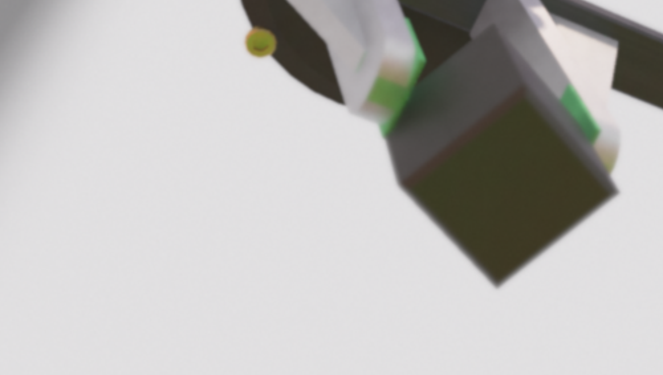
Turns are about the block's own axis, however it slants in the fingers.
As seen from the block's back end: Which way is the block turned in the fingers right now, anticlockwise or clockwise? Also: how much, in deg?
anticlockwise, 26°
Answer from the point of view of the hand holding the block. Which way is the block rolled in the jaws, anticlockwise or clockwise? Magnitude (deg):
anticlockwise, 26°
